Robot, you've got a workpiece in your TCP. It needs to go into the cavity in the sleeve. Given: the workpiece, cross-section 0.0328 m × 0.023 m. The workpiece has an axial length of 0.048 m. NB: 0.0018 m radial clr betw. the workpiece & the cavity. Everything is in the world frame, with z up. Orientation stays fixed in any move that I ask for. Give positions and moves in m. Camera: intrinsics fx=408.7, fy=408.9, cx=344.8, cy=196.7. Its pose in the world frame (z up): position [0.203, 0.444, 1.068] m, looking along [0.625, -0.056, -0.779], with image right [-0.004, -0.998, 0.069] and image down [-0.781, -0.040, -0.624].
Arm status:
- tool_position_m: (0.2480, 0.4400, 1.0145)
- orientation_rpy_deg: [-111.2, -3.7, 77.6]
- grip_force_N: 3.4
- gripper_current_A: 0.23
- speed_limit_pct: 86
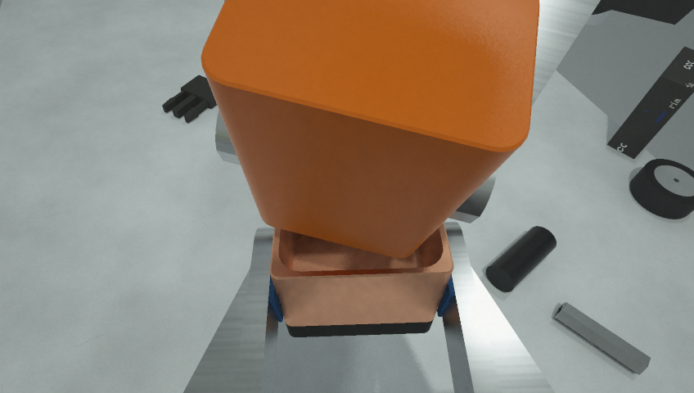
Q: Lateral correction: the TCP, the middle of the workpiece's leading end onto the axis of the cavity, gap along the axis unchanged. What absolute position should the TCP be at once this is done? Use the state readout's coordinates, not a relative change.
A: (0.2487, 0.4373, 1.0147)
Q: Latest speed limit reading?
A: 86%
